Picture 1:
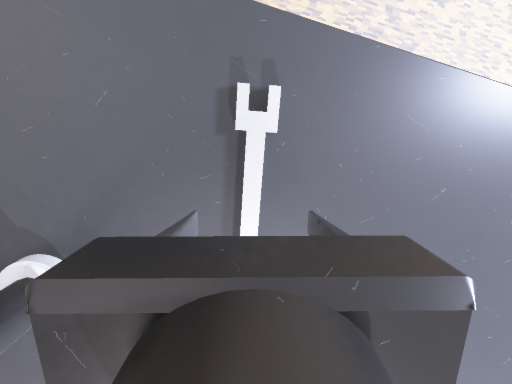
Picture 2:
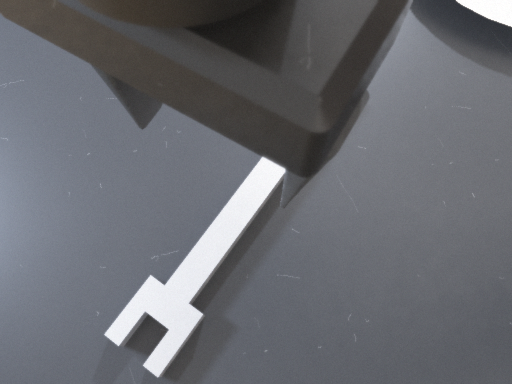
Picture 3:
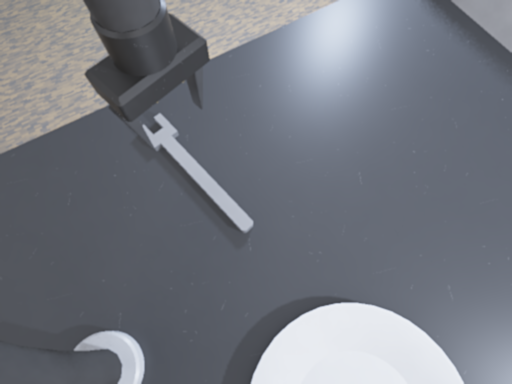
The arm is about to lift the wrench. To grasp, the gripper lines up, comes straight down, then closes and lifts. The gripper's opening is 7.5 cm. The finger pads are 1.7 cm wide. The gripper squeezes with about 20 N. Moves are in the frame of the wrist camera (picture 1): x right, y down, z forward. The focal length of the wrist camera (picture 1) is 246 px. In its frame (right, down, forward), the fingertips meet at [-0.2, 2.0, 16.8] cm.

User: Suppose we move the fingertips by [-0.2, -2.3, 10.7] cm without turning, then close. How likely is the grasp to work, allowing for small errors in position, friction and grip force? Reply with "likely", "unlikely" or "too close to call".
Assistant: too close to call

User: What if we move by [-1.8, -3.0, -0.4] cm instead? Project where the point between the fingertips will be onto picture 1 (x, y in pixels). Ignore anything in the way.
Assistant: [225, 178]

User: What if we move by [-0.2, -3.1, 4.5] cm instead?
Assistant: [251, 179]
